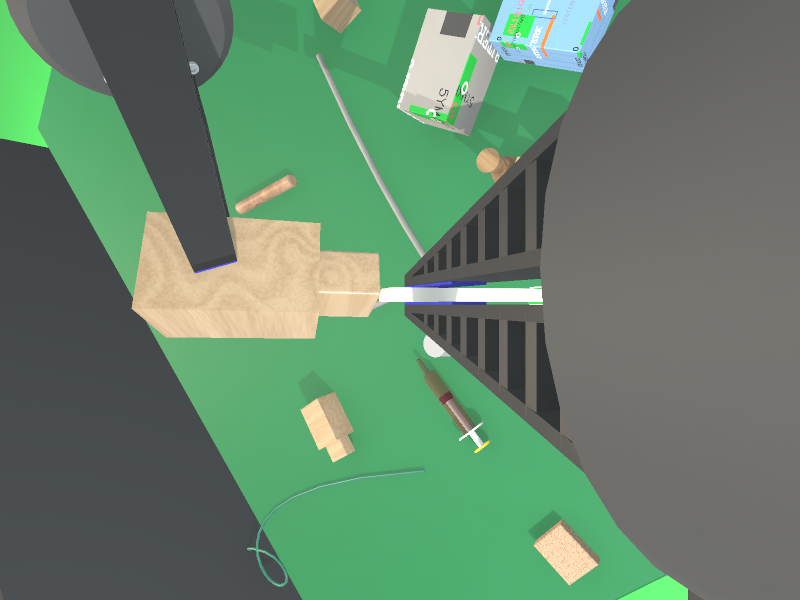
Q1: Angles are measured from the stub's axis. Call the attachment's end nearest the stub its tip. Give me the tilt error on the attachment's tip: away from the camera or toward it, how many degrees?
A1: Toward the camera, 2°
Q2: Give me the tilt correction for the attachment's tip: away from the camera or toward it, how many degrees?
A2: Away from the camera, 2°
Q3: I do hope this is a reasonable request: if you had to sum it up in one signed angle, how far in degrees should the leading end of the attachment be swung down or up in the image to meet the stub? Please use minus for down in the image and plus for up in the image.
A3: +2°
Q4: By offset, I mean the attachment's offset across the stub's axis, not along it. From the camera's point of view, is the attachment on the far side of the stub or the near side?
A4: The near side
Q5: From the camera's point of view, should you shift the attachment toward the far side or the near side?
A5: The far side
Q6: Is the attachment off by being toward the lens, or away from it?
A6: Toward the lens, 6.7 mm.
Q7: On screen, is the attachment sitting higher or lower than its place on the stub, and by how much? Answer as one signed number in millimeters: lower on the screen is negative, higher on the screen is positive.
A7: +2.6 mm
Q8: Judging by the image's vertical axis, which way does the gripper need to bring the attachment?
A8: Down
